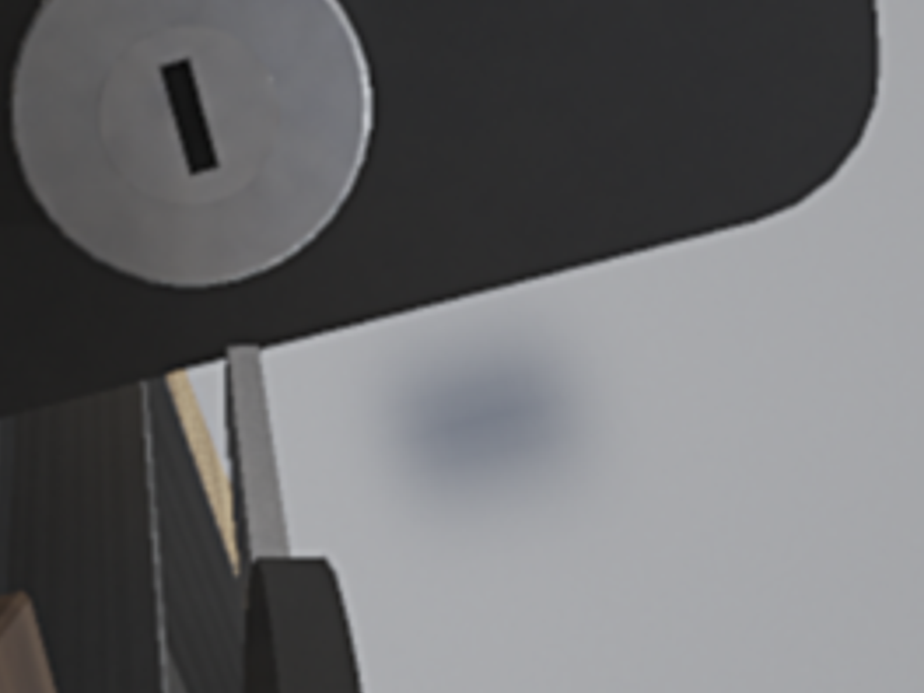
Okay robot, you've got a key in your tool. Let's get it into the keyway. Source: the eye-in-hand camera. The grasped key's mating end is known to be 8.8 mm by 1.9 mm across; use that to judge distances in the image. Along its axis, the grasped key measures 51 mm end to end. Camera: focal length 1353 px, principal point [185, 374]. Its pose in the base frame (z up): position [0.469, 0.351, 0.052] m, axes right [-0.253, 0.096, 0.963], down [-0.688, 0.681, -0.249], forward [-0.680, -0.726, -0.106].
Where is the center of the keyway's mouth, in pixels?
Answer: [189, 117]
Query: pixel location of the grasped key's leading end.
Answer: [238, 382]
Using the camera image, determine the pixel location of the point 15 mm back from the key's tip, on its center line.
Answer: [255, 521]
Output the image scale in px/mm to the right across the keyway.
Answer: 12.3
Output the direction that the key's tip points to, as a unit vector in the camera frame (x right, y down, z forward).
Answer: [-0.03, -0.51, 0.86]
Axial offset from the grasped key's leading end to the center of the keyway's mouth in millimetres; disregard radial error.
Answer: Can't tell exactly when looking along the axis: roughly 21 to 33 mm. A side view would help.
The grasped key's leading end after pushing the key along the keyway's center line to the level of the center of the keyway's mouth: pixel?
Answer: [224, 241]
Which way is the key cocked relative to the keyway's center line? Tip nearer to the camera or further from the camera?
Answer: nearer
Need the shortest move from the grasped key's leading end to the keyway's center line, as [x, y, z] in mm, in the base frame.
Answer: [10.4, -3.7, 0.0]
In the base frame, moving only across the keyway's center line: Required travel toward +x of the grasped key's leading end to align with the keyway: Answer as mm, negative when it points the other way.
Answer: +10.4
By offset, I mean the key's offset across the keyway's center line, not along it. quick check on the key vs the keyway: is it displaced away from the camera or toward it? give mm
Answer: away from the camera, 10.8 mm
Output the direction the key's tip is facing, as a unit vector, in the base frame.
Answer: [-0.22, -0.98, 0.01]
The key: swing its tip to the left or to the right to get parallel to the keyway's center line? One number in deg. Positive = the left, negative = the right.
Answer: -1
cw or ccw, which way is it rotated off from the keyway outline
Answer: cw
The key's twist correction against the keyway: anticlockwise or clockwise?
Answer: The twist correction is anticlockwise.
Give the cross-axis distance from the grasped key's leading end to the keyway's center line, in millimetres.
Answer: 11.0 mm
